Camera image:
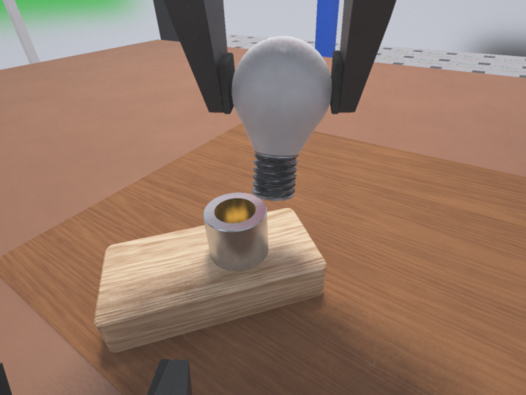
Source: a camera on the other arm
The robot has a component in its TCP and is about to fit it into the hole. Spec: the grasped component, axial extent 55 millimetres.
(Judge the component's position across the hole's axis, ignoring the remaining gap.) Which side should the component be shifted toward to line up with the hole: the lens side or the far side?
the far side
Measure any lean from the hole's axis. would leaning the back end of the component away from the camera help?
no
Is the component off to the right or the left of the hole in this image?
The right
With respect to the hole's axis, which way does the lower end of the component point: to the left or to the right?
Left
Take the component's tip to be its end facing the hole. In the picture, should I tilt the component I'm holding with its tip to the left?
No
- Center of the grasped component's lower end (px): (273, 194)
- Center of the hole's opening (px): (235, 210)
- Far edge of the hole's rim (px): (235, 198)
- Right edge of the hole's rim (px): (255, 208)
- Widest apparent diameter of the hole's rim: 42 px
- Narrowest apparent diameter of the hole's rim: 25 px
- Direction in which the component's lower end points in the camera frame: [-0.07, 0.94, 0.33]
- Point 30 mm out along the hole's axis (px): (227, 145)
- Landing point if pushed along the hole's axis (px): (273, 217)
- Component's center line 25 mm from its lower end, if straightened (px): (271, 133)
